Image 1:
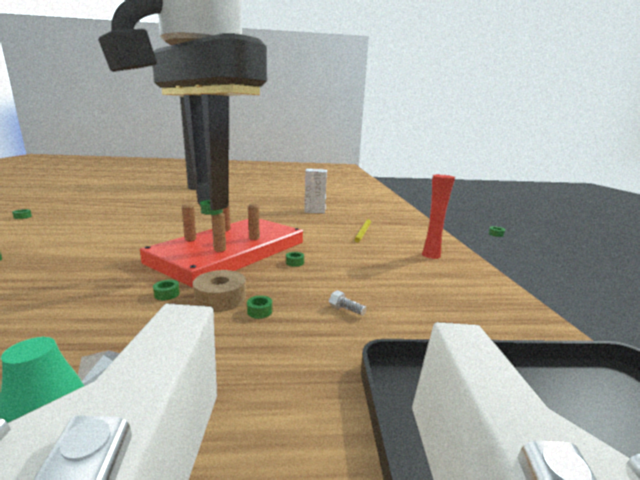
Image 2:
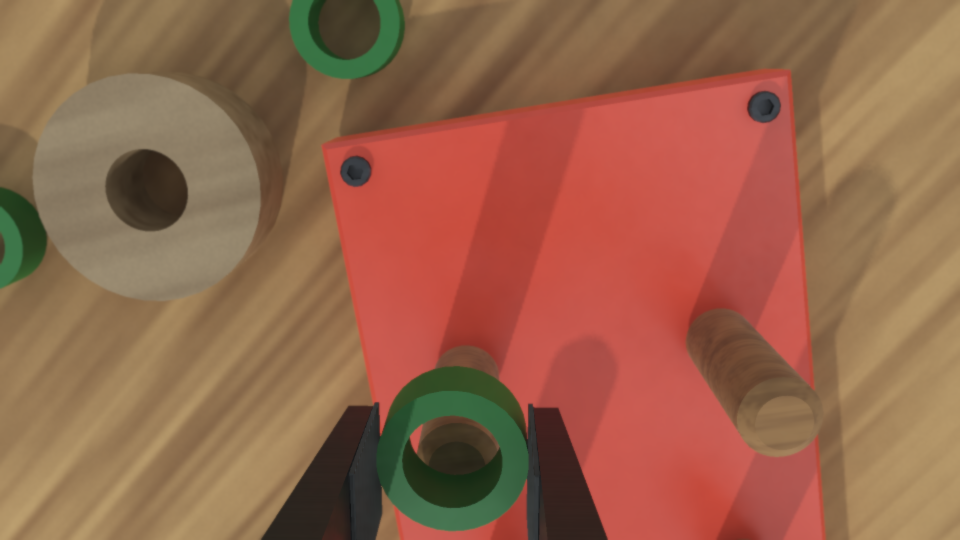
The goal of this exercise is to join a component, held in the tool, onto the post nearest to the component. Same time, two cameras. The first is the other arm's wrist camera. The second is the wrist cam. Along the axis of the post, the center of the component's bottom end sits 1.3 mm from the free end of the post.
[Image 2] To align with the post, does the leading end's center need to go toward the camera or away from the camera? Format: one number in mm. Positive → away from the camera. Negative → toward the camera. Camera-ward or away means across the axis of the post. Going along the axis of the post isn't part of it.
6

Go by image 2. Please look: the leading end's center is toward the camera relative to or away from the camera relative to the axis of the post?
toward

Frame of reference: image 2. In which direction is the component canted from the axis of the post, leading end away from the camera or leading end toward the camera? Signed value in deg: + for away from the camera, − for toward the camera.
0

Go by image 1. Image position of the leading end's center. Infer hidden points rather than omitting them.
(211, 212)

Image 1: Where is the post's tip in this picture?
(217, 212)

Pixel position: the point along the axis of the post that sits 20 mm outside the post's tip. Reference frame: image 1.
(216, 191)

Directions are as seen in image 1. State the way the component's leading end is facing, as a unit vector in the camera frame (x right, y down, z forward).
[-0.04, 0.94, 0.33]

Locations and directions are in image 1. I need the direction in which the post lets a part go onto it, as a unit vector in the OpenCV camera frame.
[-0.04, 0.94, 0.33]

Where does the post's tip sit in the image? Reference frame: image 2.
(457, 468)

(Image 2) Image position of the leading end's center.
(455, 432)

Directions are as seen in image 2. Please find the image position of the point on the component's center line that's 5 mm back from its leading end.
(454, 447)

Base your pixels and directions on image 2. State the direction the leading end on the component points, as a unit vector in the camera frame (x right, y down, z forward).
[0.02, -0.23, 0.97]

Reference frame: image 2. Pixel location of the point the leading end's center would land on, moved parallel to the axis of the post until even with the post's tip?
(456, 428)

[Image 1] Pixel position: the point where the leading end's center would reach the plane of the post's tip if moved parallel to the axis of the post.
(211, 213)
